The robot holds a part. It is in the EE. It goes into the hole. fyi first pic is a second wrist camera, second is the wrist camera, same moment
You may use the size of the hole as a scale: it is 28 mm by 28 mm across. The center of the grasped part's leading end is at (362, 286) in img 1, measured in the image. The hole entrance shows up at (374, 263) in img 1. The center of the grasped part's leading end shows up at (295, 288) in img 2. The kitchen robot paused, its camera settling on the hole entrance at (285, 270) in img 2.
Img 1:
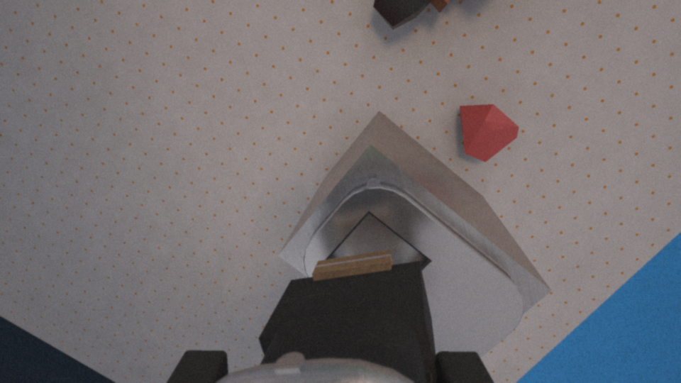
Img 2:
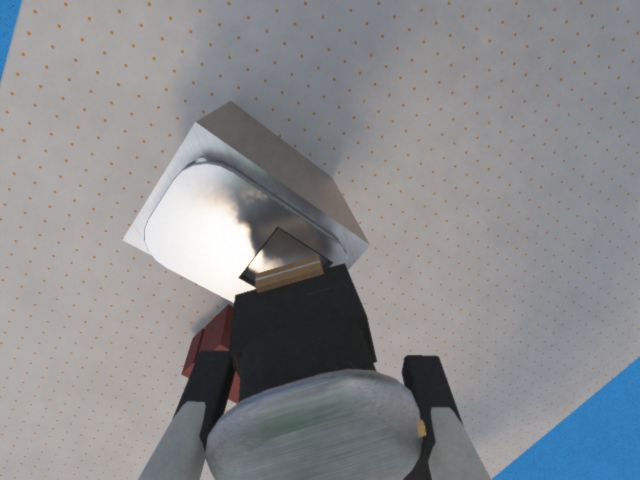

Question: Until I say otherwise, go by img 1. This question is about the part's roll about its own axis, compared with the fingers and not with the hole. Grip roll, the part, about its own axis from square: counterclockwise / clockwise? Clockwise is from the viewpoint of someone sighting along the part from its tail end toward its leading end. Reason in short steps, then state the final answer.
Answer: Across its leading end, its midline runs from (329, 291) to (396, 281)
Square in the fingers, that would run from (328, 283) to (397, 289)
So it's rolled about 15° counterclockwise
=> Counterclockwise
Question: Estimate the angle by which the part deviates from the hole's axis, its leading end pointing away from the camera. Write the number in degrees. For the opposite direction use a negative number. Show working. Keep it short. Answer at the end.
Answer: Leading end at (362, 286)
30 mm back along its center line: (350, 344)
If it were straight, that would be at (354, 347)
The difference has a component of 2.2 px toward the camera
At about 3.12 px/mm, that's 2.2 / 3.12 = 0.7 mm
Its tail end leans asin(0.7 / 30) = 1° that way, so its leading end points away from the camera
=> 1
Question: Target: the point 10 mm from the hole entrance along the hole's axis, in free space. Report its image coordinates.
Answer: (373, 277)
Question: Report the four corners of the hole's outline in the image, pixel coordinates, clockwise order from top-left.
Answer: (369, 214), (428, 261), (379, 309), (322, 266)
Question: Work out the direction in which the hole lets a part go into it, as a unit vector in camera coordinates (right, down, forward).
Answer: [0.13, -0.31, 0.94]
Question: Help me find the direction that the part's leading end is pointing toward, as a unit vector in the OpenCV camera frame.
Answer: [0.16, -0.29, 0.94]
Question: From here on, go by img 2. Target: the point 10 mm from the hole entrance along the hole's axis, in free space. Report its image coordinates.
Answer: (286, 282)
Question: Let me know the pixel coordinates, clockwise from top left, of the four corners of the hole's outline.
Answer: (278, 229), (330, 262), (292, 306), (240, 277)
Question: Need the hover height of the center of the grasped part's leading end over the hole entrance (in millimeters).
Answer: 15.5 mm
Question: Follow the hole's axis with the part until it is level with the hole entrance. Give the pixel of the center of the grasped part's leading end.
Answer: (293, 268)
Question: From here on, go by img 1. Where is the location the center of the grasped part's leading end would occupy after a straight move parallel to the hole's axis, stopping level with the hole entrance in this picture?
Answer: (365, 264)
